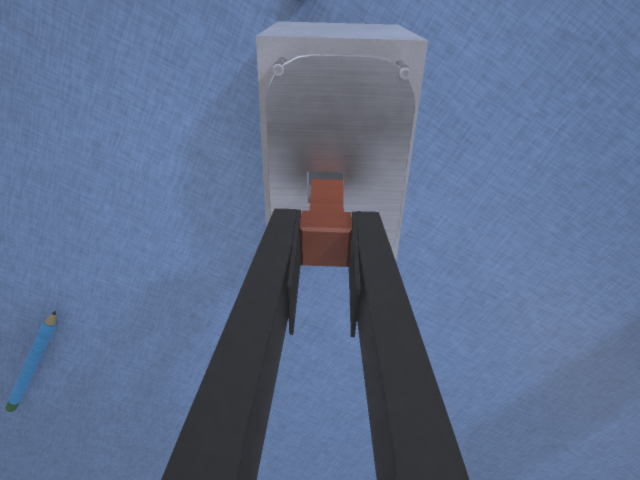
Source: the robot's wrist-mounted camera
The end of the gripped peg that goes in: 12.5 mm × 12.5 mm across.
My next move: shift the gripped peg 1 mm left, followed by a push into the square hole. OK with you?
Not yet. Swing the gripped peg's back end 7.6° to the near side, pivoting on its tip. Then make that move, and guide it straight in.

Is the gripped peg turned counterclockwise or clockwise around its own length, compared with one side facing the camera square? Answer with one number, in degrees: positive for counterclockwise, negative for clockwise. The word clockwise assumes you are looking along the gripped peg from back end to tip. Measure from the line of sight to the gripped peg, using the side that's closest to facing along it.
0.0
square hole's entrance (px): (325, 188)
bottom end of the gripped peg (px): (327, 192)
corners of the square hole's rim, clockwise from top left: (308, 172), (343, 173), (341, 204), (308, 203)
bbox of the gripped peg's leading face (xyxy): [311, 178, 343, 205]
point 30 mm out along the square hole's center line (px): (324, 223)
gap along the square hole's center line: 4 mm
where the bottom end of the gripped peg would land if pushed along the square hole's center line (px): (327, 189)
